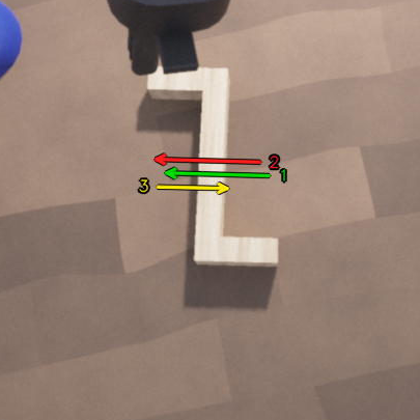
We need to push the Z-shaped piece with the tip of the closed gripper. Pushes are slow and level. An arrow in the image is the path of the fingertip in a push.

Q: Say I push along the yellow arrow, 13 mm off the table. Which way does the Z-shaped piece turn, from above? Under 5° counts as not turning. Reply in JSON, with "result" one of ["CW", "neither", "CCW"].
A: {"result": "CCW"}
